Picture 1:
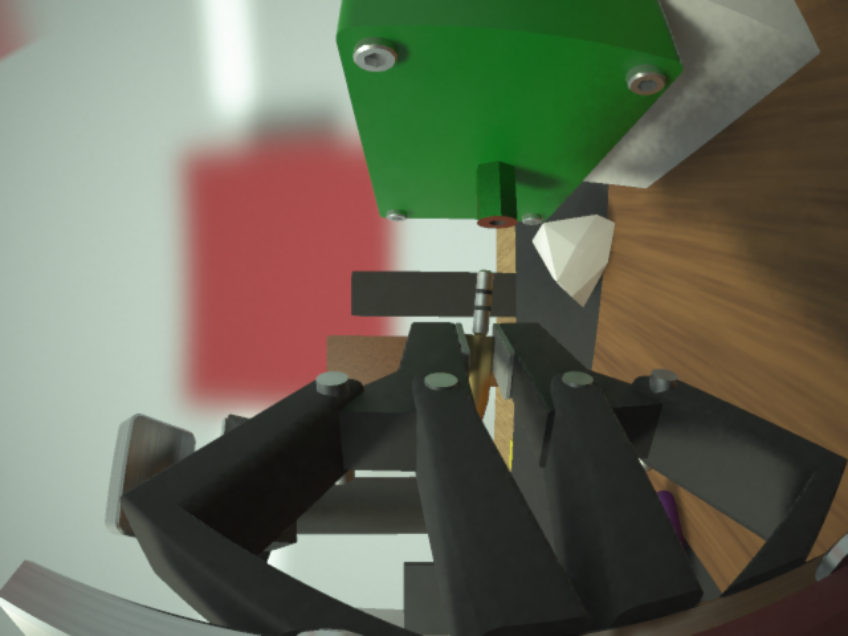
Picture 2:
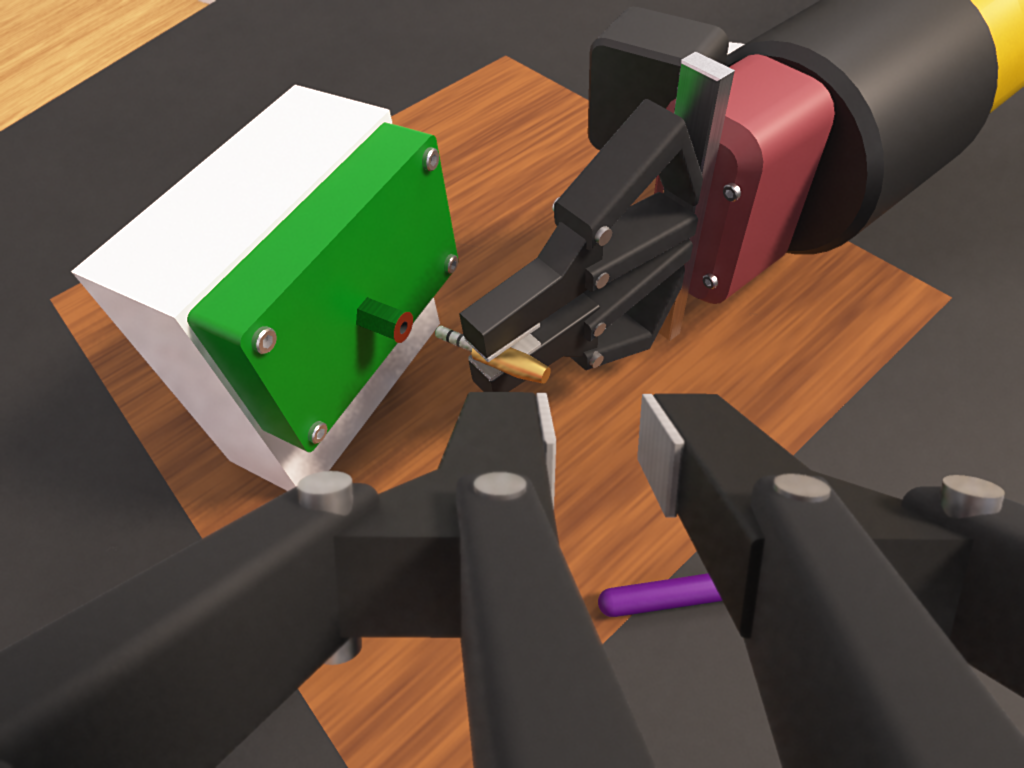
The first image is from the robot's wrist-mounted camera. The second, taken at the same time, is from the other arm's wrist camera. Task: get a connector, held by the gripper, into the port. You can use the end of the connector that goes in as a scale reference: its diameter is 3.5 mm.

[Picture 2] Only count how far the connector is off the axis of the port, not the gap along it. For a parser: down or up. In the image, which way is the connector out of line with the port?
up
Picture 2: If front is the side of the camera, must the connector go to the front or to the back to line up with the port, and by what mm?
To the back, 2.0 mm.
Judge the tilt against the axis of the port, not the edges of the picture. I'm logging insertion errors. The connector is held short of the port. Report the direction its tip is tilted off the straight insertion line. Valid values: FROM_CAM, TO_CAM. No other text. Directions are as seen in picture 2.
FROM_CAM
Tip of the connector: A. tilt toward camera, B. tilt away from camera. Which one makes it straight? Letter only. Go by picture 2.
A
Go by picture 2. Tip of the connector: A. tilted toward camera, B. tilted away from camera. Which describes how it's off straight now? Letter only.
B
